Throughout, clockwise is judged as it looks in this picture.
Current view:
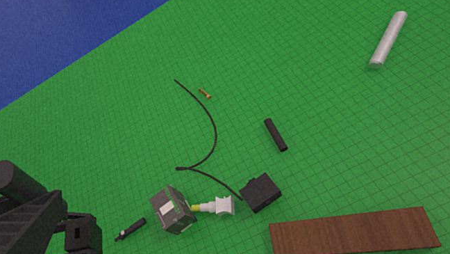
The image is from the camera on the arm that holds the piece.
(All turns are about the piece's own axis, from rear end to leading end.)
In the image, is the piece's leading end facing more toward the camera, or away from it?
Away
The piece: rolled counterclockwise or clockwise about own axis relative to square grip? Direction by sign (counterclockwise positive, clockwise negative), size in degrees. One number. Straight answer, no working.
13.4
